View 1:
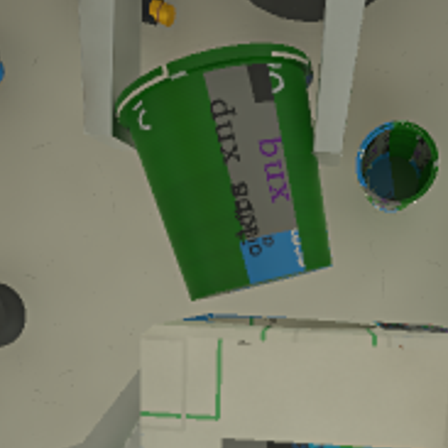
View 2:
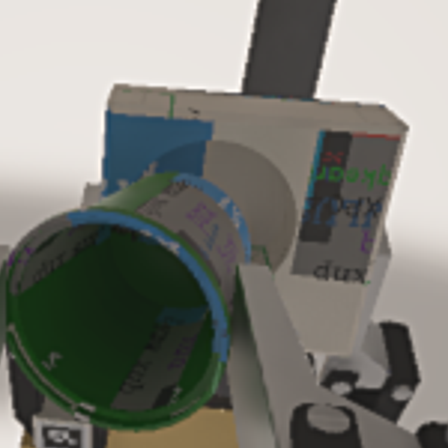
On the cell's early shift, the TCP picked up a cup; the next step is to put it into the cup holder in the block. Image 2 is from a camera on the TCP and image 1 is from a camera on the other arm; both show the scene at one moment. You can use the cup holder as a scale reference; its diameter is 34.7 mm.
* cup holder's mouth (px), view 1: (292, 322)
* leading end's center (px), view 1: (261, 283)
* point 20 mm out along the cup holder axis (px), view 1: (297, 221)
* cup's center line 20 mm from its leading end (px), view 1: (236, 182)
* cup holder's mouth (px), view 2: (209, 224)
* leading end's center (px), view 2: (176, 244)
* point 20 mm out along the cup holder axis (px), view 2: (212, 264)
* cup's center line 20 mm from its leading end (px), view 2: (142, 284)
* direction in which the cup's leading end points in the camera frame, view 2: [0.39, -0.41, 0.82]
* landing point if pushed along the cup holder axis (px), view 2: (176, 230)
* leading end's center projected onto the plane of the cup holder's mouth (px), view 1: (260, 321)
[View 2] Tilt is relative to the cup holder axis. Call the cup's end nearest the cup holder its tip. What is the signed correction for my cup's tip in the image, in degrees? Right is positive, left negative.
-16°
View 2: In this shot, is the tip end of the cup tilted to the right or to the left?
It's tilted to the right.
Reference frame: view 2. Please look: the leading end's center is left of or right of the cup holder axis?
left
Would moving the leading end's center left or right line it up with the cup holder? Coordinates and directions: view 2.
right
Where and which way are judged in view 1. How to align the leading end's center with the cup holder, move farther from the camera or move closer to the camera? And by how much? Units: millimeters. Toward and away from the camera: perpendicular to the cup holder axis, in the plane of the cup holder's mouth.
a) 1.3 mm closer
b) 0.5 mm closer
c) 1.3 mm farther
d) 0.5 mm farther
c
